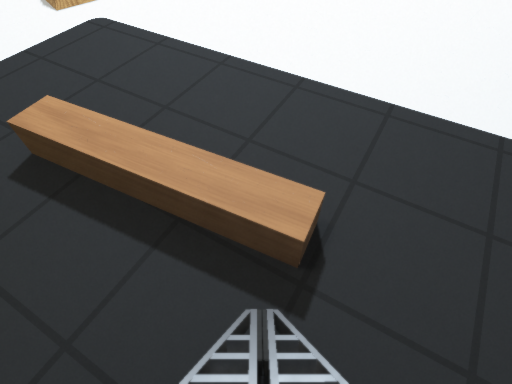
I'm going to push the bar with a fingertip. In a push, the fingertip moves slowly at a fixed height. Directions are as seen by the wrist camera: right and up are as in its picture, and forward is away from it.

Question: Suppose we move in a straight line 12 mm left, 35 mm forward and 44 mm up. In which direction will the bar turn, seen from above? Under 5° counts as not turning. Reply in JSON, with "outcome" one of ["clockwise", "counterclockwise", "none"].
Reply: {"outcome": "counterclockwise"}

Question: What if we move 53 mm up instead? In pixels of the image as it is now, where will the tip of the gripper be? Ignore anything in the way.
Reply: [261, 132]
